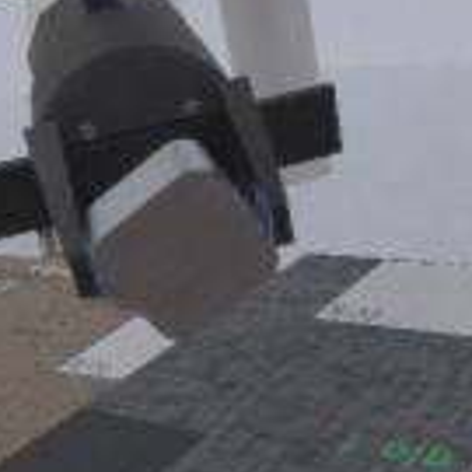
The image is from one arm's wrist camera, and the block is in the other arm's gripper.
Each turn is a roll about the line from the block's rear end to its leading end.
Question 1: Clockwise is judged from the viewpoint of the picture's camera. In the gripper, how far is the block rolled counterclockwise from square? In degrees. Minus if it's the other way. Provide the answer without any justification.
26
